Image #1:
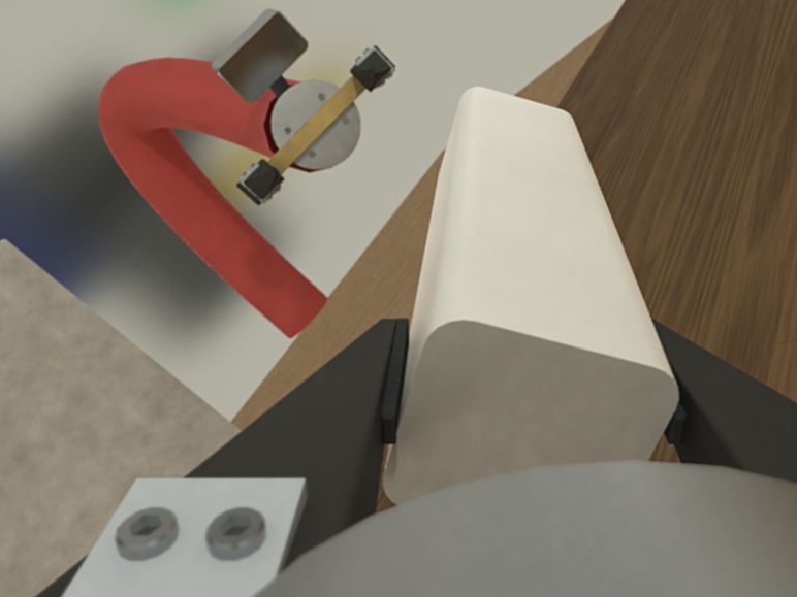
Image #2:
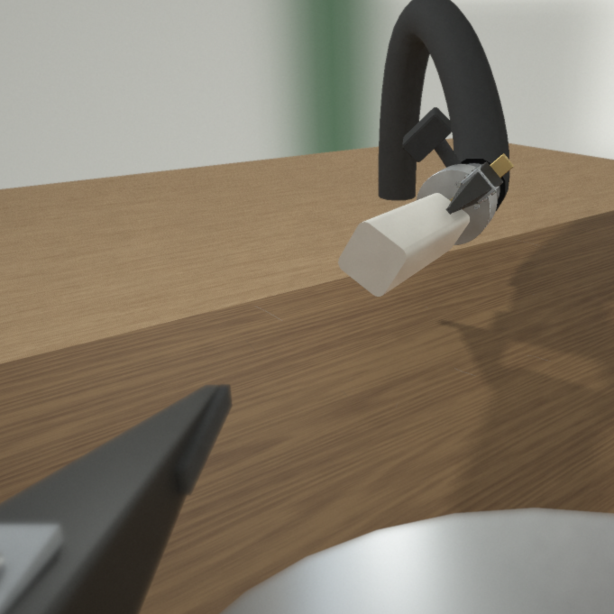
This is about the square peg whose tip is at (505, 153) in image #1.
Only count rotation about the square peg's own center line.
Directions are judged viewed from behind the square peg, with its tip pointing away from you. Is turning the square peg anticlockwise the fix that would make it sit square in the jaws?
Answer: yes
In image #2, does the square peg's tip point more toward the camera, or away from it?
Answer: toward
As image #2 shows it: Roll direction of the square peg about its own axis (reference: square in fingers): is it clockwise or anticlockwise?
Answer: anticlockwise
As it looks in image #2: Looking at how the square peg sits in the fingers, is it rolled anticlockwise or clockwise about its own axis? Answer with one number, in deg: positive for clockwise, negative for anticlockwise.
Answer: -15
